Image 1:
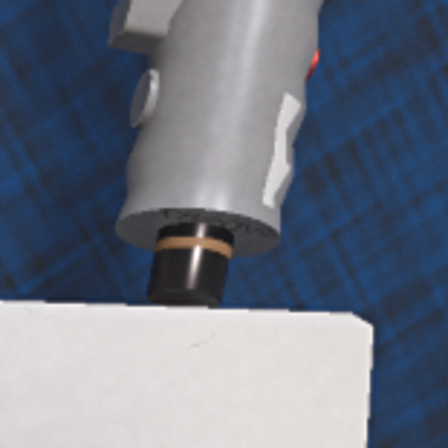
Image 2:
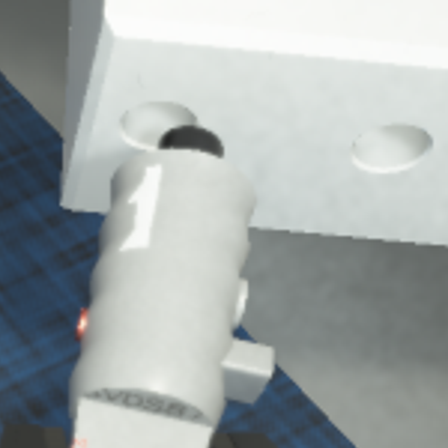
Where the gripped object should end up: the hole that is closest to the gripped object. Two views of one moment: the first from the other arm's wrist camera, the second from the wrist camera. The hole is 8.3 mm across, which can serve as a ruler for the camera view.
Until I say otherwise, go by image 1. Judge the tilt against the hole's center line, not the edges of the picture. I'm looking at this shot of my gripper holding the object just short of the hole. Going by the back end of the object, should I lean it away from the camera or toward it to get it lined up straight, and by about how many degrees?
Toward the camera, 3°

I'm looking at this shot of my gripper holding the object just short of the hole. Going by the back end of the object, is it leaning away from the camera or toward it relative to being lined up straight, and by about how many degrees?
Away from the camera, 3°

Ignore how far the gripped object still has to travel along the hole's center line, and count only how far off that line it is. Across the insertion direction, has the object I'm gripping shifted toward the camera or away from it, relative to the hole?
It has shifted toward the camera.

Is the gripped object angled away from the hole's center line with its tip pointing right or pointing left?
left

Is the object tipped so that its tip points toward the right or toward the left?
Its tip points toward the left.
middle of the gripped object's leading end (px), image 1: (183, 301)
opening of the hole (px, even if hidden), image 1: (209, 338)
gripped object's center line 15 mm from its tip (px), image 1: (211, 154)
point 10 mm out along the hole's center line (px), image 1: (214, 240)
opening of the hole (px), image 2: (158, 126)
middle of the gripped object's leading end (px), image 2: (191, 146)
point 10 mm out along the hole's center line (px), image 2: (156, 199)
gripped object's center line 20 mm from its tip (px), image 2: (163, 296)
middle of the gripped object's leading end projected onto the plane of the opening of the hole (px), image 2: (191, 121)
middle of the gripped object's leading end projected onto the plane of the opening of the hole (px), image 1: (181, 334)
